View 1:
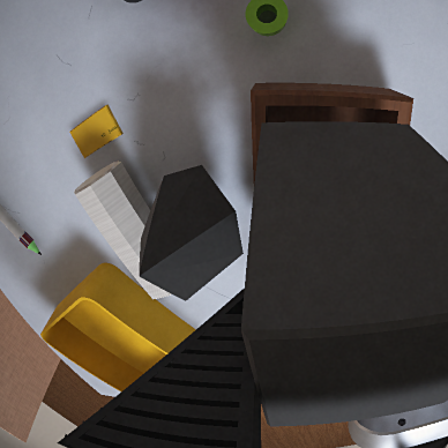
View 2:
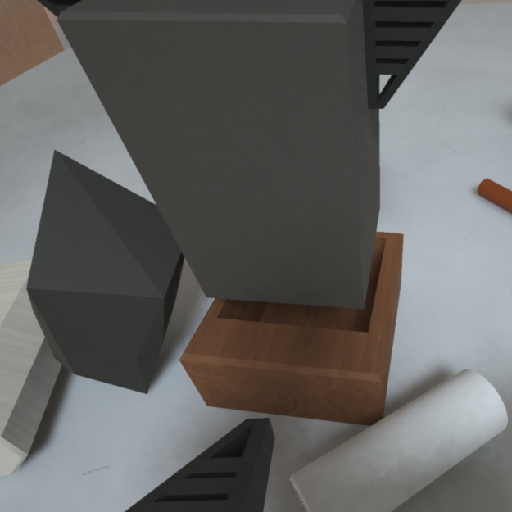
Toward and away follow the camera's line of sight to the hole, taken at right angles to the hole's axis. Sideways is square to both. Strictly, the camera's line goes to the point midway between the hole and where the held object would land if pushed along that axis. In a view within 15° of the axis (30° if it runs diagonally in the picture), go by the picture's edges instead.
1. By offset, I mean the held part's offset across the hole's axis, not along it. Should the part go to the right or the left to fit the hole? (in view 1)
It should go to the right.
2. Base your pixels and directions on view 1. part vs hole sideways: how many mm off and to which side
1.5 mm, left
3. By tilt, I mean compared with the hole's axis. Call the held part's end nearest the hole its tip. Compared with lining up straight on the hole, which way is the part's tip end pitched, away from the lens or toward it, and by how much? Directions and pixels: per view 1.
Toward the lens, 4.8°
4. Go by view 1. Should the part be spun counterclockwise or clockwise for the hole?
Clockwise
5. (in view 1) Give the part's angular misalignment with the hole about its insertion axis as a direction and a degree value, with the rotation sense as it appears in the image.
anticlockwise 1.6 deg
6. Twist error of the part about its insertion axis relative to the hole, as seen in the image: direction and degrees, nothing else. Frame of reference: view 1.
counterclockwise 1.6°
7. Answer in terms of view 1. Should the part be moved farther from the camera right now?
No
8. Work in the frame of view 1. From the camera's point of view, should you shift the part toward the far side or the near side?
The near side
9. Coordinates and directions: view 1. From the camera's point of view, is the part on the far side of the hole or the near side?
The far side
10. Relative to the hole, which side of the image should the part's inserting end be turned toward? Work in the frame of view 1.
Left
